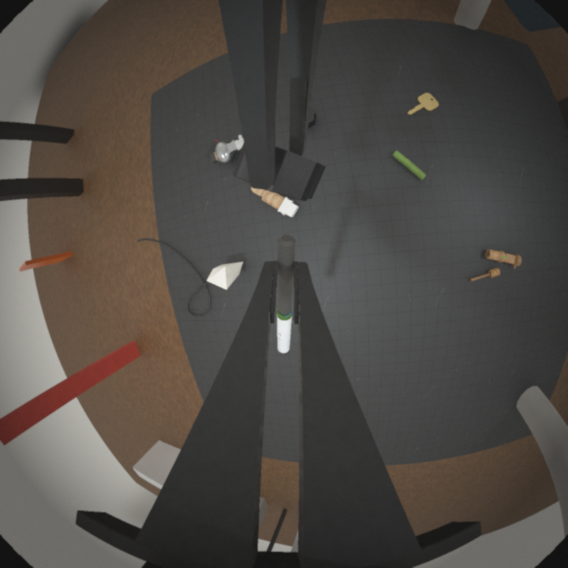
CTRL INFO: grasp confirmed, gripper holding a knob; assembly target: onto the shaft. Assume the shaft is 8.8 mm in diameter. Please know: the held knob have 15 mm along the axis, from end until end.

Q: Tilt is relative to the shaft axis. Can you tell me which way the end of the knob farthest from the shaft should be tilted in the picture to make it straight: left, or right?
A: Left
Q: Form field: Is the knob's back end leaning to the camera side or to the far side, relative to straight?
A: The back end leans 16° to the far side.
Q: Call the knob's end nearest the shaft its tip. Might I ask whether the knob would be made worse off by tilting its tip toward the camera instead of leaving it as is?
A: Yes
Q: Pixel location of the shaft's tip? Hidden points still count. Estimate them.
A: (286, 237)
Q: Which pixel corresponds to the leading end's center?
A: (272, 184)
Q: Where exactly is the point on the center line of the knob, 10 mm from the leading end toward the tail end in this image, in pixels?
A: (280, 162)
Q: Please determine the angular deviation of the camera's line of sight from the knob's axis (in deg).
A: 82
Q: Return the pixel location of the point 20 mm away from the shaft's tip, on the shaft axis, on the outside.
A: (287, 200)
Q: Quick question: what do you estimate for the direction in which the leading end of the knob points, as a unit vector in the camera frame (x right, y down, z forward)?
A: [-0.36, 0.79, 0.49]
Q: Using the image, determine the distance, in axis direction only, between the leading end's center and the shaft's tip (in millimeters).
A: 28.0
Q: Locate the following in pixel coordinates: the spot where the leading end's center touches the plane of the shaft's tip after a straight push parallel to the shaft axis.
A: (273, 238)
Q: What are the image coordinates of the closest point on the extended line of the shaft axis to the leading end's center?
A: (287, 184)
